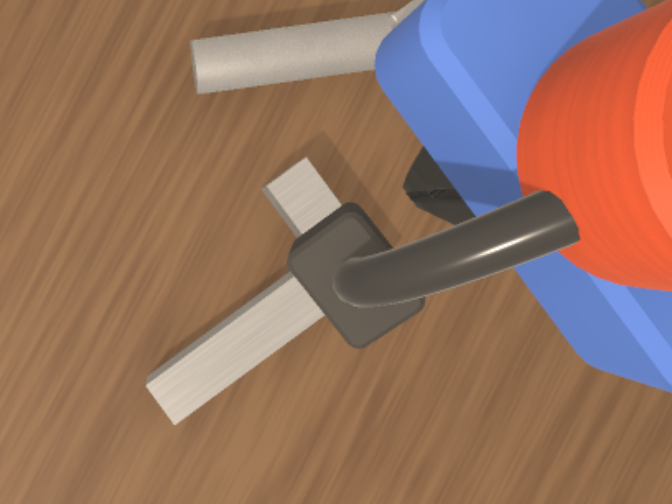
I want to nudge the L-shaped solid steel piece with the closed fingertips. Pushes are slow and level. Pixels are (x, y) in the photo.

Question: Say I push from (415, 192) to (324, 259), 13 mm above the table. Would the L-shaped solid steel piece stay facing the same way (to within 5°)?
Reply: Yes.
